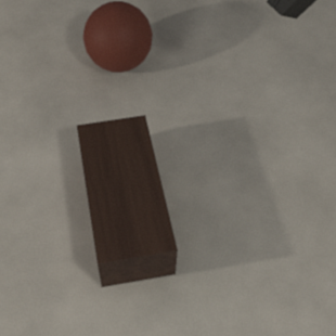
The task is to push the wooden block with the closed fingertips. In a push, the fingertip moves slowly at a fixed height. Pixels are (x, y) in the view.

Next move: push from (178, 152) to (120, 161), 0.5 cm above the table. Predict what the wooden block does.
It slides, and turns counterclockwise by about 20° (seen from above).

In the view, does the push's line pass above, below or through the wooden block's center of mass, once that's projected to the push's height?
Above it

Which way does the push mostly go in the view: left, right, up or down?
left
